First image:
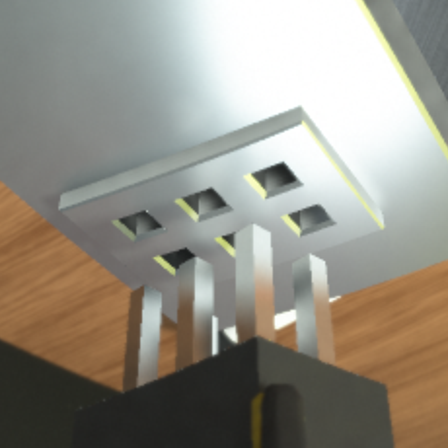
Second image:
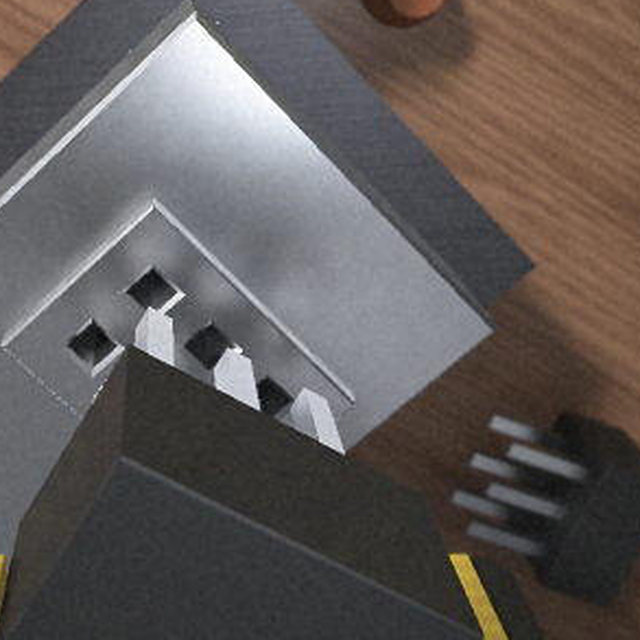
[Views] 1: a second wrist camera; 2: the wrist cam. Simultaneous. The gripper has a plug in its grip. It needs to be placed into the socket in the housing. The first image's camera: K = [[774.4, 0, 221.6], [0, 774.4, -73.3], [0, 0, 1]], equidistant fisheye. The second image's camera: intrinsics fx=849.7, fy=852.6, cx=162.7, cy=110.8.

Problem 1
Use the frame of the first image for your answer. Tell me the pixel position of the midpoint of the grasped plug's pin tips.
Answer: (225, 279)

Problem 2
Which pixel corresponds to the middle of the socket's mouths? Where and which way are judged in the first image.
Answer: (224, 224)

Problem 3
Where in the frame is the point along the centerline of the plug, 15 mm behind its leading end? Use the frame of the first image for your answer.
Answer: (225, 363)

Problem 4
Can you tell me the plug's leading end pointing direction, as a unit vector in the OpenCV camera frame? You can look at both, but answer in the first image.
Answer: [0.00, -0.54, 0.84]

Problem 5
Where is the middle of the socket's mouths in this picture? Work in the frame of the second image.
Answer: (179, 376)

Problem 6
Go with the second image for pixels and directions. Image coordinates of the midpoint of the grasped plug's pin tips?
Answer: (209, 399)

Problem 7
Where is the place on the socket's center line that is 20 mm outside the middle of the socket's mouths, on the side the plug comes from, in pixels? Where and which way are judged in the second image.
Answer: (183, 463)

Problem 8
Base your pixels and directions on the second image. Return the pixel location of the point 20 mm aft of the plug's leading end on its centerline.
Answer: (219, 498)

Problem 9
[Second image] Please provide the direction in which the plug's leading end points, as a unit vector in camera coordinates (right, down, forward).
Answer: [0.00, -0.23, 0.97]

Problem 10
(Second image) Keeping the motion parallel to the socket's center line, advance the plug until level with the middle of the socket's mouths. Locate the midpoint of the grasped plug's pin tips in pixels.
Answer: (206, 369)

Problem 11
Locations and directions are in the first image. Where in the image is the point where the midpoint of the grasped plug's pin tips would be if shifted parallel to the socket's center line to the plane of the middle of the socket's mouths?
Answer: (225, 239)

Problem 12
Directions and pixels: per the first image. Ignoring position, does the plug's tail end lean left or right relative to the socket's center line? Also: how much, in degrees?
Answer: 0 degrees

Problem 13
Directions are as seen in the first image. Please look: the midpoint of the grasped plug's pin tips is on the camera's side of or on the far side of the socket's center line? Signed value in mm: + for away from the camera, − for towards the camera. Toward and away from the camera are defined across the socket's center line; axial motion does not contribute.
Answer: 4

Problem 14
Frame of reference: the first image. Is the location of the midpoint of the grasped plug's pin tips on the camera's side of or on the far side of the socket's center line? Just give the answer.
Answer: far side

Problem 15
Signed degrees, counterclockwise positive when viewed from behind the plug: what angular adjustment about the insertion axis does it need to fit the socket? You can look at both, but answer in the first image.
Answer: -16

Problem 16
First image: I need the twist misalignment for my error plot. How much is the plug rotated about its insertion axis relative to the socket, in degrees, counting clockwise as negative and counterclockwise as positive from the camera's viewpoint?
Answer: 16°

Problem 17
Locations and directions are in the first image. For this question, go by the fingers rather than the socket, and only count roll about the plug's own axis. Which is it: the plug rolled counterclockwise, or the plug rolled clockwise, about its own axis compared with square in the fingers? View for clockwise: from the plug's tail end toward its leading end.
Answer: clockwise
